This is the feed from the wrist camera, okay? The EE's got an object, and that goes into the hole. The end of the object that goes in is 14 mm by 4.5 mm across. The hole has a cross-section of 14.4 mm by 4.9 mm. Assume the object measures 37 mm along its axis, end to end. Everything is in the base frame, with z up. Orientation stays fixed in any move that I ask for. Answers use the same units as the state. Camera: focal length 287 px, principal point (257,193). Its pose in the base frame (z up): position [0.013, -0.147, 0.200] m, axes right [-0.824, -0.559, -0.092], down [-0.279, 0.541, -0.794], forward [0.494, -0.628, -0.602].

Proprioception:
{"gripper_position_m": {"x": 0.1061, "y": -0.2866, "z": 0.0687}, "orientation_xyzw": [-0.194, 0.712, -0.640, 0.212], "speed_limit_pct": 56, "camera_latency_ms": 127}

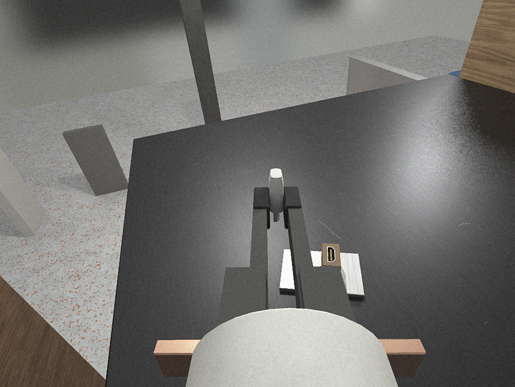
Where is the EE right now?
{"x": 0.1061, "y": -0.2866, "z": 0.0687}
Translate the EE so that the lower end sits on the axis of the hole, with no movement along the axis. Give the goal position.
{"x": 0.0655, "y": -0.2995, "z": 0.0687}
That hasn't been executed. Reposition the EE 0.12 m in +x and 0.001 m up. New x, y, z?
{"x": 0.2261, "y": -0.2866, "z": 0.0697}
